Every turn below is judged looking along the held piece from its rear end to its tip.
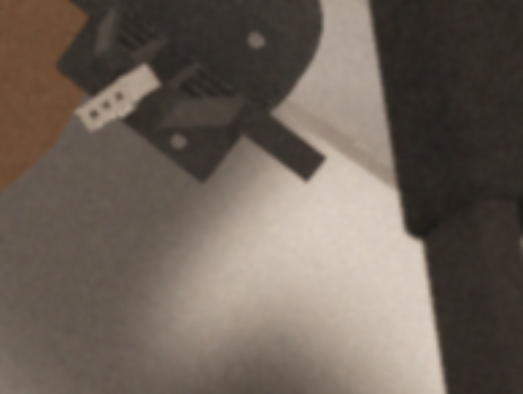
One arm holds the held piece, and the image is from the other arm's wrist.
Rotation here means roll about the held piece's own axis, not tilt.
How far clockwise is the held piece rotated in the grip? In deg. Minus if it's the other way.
-17
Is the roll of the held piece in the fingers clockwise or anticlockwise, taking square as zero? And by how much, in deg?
17° anticlockwise
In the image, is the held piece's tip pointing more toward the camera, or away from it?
Toward
